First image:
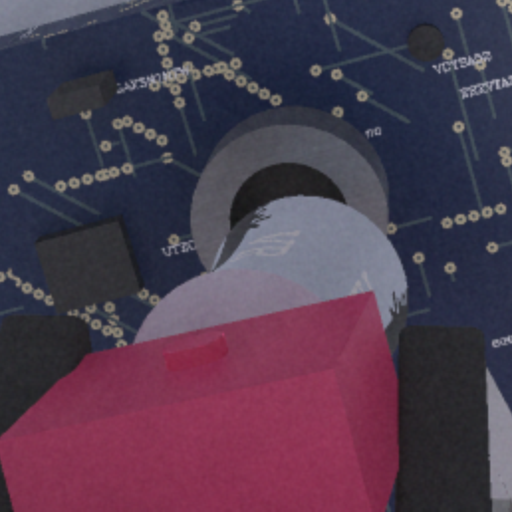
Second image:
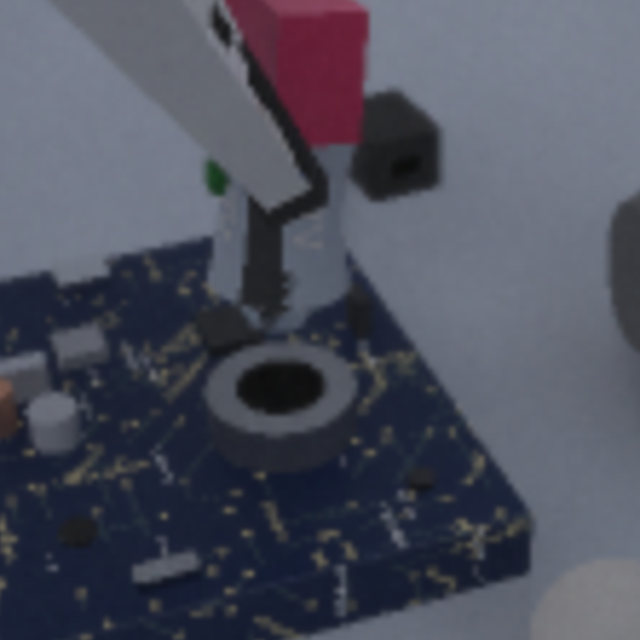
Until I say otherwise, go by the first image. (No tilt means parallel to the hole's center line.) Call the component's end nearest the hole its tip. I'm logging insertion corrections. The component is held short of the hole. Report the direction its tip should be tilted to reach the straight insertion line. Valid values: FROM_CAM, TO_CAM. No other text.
TO_CAM
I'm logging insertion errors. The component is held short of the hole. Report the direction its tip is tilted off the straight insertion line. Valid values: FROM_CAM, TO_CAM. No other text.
FROM_CAM
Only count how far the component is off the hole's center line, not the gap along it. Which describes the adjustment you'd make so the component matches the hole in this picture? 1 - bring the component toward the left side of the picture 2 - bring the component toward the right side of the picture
1
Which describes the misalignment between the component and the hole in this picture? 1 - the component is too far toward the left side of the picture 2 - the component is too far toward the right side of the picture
2
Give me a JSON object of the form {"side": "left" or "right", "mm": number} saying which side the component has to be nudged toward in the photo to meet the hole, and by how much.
{"side": "left", "mm": 4.7}
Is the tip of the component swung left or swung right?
It's swung right.
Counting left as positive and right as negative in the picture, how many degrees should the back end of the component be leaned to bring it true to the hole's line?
-8.9°
